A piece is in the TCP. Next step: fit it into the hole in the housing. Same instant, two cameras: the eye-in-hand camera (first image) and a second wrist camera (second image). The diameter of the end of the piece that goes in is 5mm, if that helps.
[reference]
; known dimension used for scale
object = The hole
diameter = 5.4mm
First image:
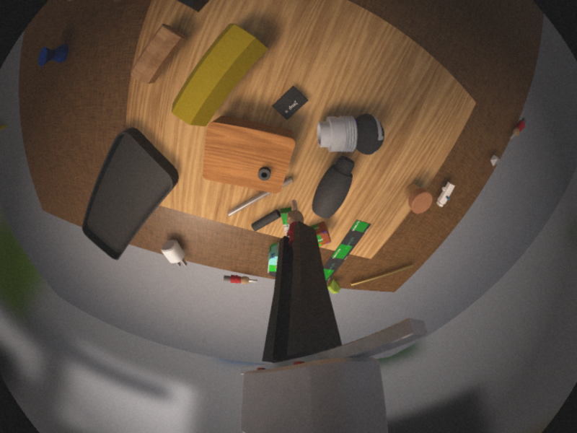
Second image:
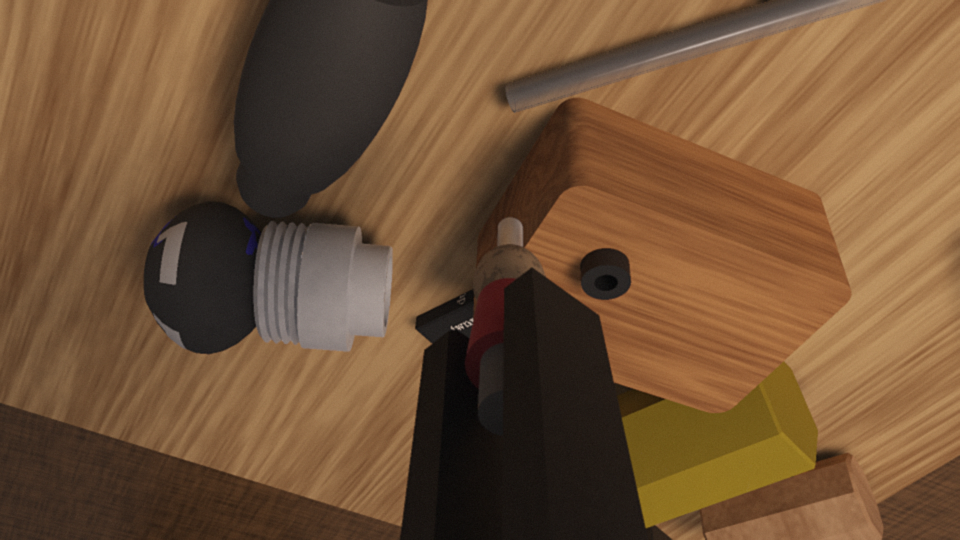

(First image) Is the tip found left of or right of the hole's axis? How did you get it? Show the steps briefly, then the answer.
Tip at [293, 201], hole at [264, 175]
Gap along the axis ≈ 10.0 mm
Pushed straight in, it lands at [293, 195]
Its miss has a component of 29.4 px right
Scale that way ≈ 1.11 px/mm
Offset = 29.4 / 1.11 = 26.5 mm
Answer: Right
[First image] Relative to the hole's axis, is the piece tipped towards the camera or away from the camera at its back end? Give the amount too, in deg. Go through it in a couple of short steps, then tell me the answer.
If it were straight, the piece would be seen about 33° from end-on
It's seen about 46° from end-on
Its back end leans 46 - 33 = 13° away from the camera, so its tip points towards the camera
Answer: Away, 13 degrees
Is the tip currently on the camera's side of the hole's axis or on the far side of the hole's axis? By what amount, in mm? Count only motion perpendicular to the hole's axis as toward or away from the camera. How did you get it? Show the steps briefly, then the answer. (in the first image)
The first image: tip at [293, 201], hole at [264, 175]
The second image: tip at [510, 227], hole at [606, 282]
Let g be the gap along the axis, d the offset away from the first image's camera, and s the offset to the right in the first image
s ≈ 26.5 mm
In the first image it looks 19.1 mm out along the axis: 0.44 g + 0.89 d - 0.15 s = 19.1
In the second image it looks -12.5 mm out along the axis: 0.72 g - 0.66 d - 0.23 s = -12.5
Solving: g = 10.2 mm, d = 20.9 mm
Answer: Far side, 20.9 mm
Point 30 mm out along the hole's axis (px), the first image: [261, 192]
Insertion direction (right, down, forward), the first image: [-0.04, -0.63, 0.78]
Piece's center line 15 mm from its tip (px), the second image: [509, 267]
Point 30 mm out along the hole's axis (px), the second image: [614, 388]
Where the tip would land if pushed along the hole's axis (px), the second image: [510, 195]
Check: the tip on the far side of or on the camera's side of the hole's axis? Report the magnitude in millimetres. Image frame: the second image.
Camera's side, 27.3 mm
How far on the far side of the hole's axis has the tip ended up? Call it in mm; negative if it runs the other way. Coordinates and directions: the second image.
-27.3
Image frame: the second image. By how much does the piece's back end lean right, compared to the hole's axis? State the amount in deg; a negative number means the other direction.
+1
